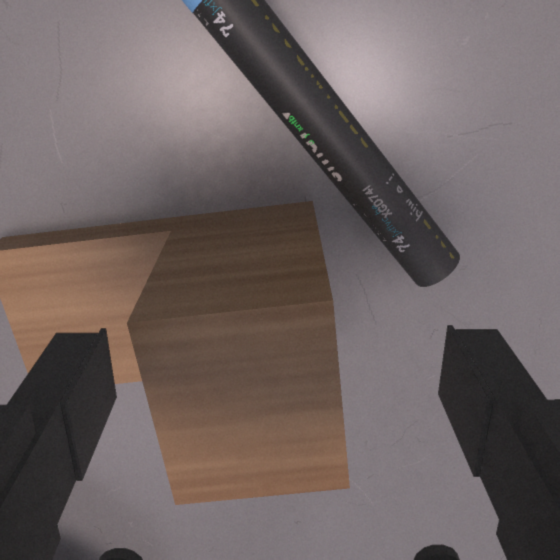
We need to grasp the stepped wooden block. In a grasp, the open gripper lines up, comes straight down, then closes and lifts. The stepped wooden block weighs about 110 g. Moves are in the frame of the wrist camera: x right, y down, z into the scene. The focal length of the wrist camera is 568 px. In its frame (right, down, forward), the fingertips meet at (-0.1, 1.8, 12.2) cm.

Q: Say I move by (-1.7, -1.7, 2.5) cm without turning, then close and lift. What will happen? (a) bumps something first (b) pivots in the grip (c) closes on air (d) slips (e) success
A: e

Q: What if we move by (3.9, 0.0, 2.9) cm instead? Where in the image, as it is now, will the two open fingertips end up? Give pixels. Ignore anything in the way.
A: (292, 347) and (558, 345)
